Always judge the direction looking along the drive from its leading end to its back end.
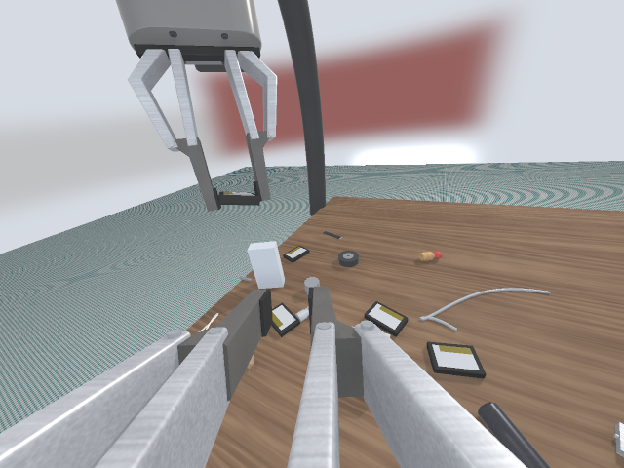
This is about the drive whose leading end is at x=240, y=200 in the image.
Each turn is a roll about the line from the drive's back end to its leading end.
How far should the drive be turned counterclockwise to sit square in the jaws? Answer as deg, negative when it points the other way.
13

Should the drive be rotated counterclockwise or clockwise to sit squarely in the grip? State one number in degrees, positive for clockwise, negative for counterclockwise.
-13
